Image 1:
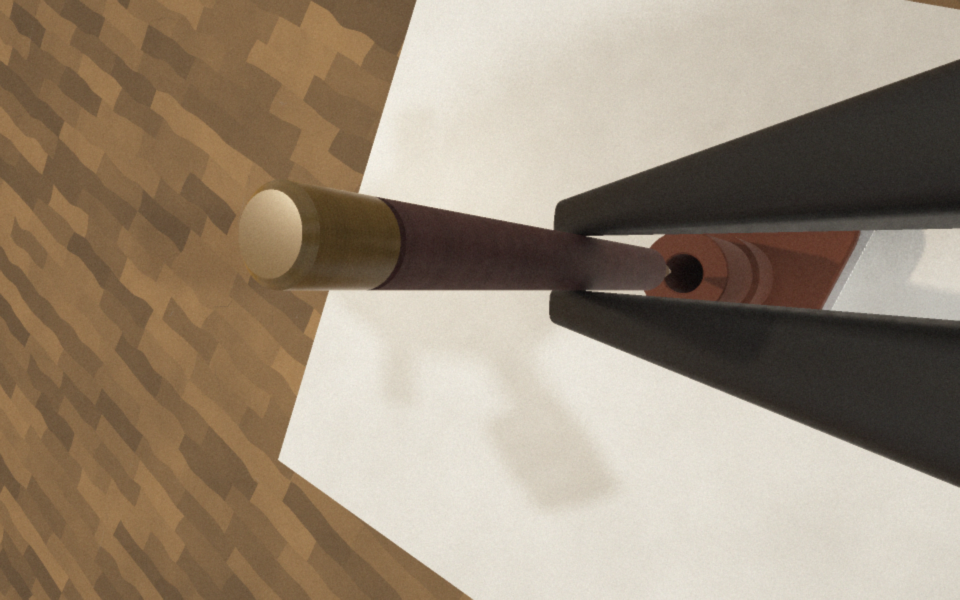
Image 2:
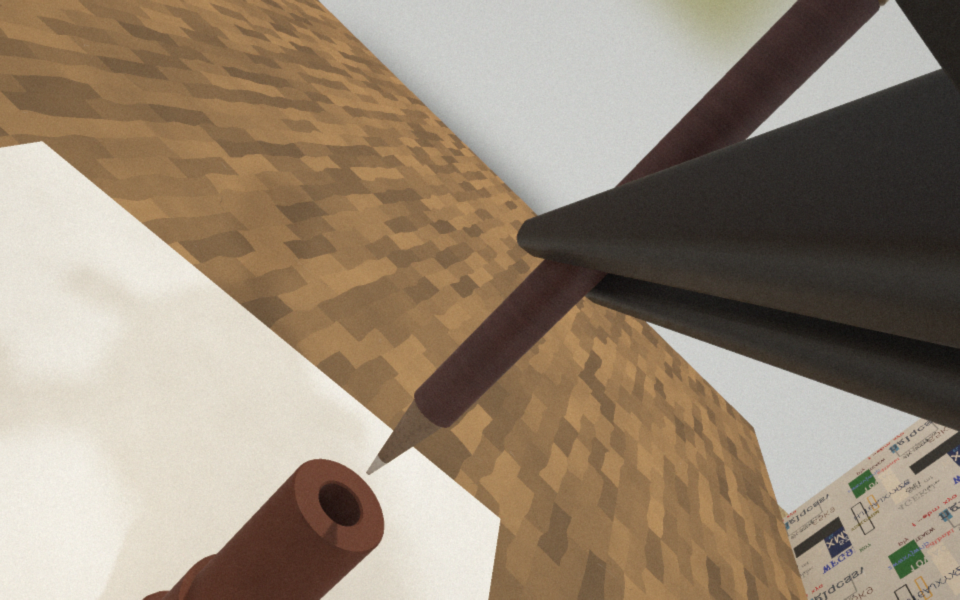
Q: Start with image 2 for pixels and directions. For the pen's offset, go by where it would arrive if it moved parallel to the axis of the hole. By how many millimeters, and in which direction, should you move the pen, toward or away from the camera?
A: 1 mm toward the camera
